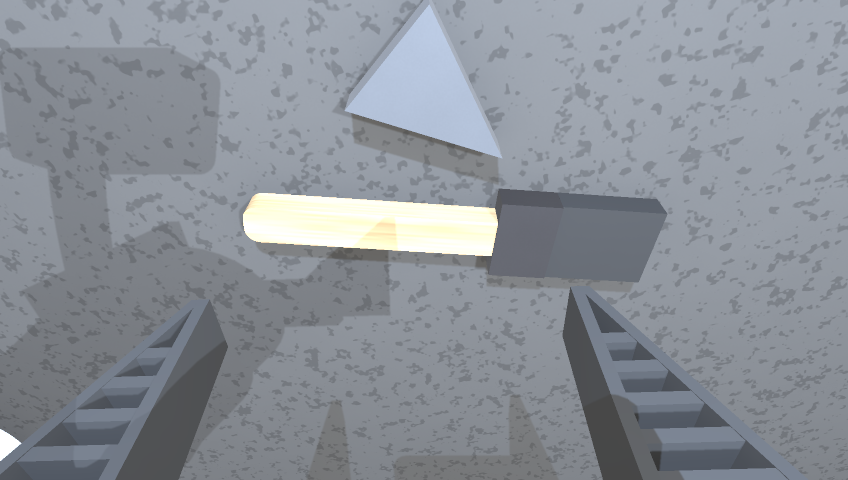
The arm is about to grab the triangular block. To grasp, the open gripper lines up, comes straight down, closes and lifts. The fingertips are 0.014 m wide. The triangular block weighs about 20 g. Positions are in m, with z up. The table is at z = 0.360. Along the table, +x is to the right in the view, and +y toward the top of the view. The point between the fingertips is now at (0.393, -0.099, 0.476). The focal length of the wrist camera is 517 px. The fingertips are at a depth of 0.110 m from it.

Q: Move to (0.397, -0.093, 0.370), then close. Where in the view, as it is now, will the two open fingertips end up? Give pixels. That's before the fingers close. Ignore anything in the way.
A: (315, 107) and (514, 98)

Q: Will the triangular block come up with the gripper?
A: Yes
